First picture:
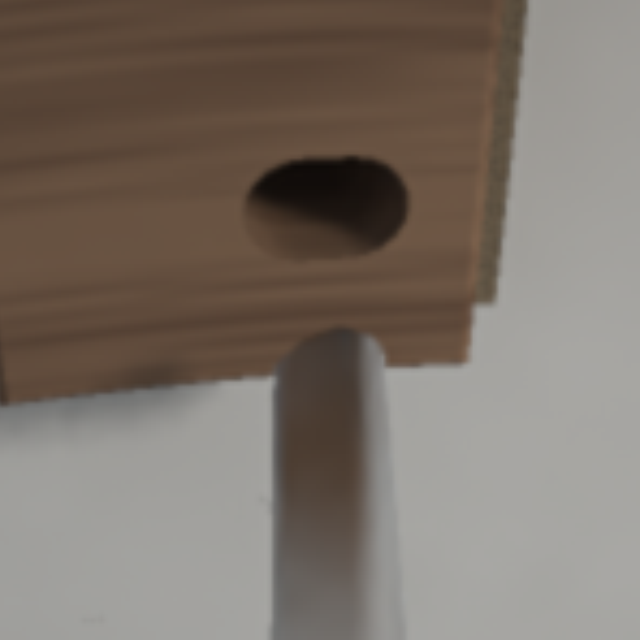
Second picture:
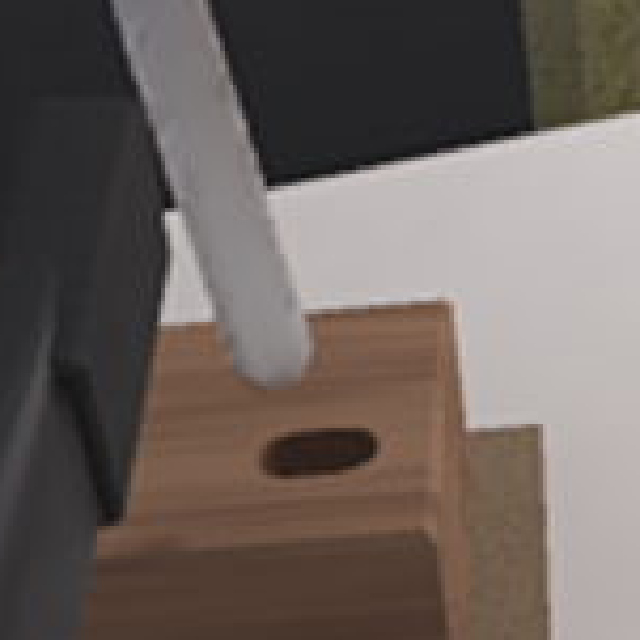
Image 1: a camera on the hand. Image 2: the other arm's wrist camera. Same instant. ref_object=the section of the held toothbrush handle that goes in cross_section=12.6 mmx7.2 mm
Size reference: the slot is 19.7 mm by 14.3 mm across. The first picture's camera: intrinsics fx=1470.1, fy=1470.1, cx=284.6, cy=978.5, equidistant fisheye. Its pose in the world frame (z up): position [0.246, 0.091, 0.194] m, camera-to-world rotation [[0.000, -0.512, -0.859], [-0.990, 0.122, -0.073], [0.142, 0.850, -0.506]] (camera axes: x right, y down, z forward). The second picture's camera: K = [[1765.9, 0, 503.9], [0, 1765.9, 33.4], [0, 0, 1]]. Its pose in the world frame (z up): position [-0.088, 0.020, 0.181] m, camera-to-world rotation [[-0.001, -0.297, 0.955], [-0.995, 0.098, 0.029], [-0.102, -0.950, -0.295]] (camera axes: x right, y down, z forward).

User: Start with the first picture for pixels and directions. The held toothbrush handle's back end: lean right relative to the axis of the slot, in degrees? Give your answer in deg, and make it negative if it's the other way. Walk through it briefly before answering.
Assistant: Leading end at x=327, y=346
30 mm back along its center line: x=333, y=519
If it were straight, that would be at x=377, y=517
The difference has a component of 41.8 px left
At about 10.22 px/mm, that's 41.8 / 10.22 = 4.1 mm
Its back end leans asin(4.1 / 30) = 8° that way, so its leading end points right
So: -8
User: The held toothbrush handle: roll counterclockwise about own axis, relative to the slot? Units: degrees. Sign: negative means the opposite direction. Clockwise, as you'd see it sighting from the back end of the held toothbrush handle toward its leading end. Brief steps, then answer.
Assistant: Across its leading end, its midline runs from x=297, y=358 to x=358, y=335
Matched to the slot, that would run from x=294, y=346 to x=361, y=347
So it's rolled about 26° counterclockwise
So: 26
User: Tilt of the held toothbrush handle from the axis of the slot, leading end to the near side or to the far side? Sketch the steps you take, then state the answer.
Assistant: Leading end at x=327, y=346
30 mm back along its center line: x=333, y=519
If it were straight, that would be at x=377, y=517
The difference has a component of 8.8 px to the near side
At about 7.46 px/mm, that's 8.8 / 7.46 = 1.2 mm
Its back end leans asin(1.2 / 30) = 2° that way, so its leading end points to the far side
So: Far side
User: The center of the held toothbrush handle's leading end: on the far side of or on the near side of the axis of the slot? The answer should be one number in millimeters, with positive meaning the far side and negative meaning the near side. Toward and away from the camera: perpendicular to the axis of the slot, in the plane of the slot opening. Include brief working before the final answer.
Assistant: The first picture: leading end at x=327, y=346, slot at x=326, y=209
The second picture: leading end at x=280, y=381, slot at x=318, y=452
Let g be the gap along the axis, d the offset away from the first picture's camera, and s the offset to the right in the first picture
s ≈ -4.7 mm
In the first picture it looks 15.0 mm out along the axis: 0.51 g + 0.86 d + 0.02 s = 15.0
In the second picture it looks 11.3 mm out along the axis: 0.87 g - 0.49 d + 0.05 s = 11.3
Solving: g = 17.3 mm, d = 7.3 mm
So: 7.3
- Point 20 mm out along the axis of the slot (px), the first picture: x=356, y=297
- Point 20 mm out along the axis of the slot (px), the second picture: x=300, y=337
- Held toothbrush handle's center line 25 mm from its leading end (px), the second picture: x=232, y=232
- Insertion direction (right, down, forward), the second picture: [0.10, 0.95, 0.30]
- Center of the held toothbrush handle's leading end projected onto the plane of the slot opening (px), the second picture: x=296, y=481
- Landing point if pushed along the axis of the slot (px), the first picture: x=304, y=268
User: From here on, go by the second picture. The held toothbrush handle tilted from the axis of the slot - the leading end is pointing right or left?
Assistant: Right
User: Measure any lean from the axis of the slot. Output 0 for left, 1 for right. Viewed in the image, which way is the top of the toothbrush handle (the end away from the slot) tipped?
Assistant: 0
